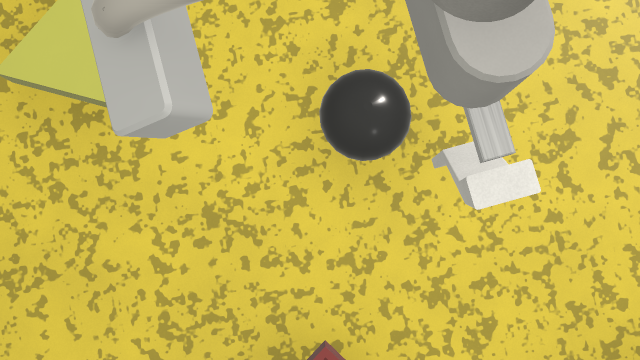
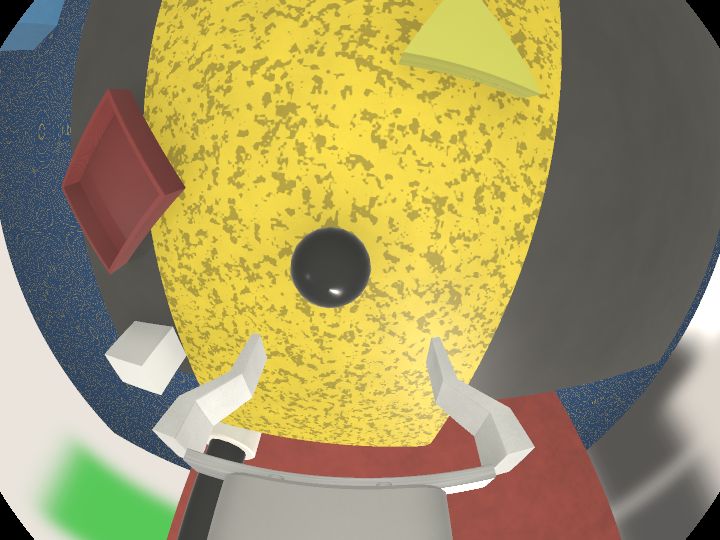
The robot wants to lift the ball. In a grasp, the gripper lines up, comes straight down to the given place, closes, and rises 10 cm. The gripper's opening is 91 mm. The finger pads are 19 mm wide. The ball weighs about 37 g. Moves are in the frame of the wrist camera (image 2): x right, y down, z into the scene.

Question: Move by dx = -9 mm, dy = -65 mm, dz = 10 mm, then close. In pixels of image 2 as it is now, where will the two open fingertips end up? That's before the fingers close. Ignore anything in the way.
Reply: (253, 232) and (409, 231)

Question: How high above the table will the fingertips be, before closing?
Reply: 27 mm

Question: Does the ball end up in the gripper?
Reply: No.
